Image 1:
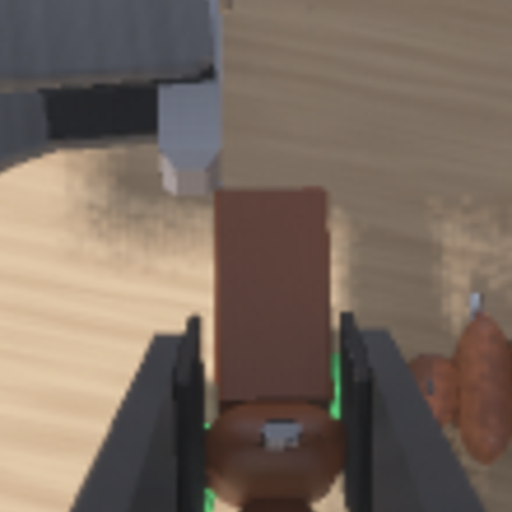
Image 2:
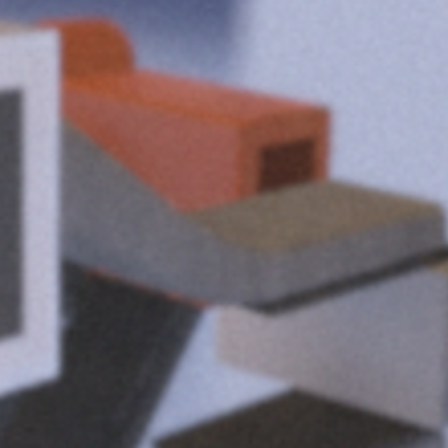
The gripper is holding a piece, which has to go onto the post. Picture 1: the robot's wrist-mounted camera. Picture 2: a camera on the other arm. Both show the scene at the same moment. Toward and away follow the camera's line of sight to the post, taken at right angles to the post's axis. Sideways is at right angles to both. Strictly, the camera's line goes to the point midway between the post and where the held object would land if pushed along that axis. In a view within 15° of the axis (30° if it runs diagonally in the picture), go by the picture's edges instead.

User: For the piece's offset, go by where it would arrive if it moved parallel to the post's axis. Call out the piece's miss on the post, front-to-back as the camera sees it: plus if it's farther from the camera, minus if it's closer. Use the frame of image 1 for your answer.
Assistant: +4 mm

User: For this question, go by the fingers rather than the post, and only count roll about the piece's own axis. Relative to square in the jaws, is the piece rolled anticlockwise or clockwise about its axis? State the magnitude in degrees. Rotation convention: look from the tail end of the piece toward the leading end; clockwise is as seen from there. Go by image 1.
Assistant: 3° clockwise

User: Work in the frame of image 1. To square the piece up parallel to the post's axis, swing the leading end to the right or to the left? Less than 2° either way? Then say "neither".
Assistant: neither

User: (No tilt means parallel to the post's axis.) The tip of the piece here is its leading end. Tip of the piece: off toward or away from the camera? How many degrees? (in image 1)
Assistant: Toward, 2°

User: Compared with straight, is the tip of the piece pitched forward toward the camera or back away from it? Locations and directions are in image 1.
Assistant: The tip is pitched forward toward the camera.

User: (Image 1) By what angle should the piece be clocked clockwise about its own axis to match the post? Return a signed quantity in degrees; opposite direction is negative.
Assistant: -1
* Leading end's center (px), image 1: (268, 212)
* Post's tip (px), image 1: (191, 182)
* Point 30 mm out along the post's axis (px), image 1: (193, 452)
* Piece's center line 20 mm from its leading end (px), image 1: (272, 388)
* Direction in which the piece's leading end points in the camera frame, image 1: [-0.02, -0.97, 0.22]
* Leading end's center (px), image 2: (285, 208)
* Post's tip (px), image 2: (231, 280)
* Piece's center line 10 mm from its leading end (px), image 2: (199, 185)
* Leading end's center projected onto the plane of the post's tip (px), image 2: (302, 211)
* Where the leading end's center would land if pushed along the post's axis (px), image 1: (268, 196)
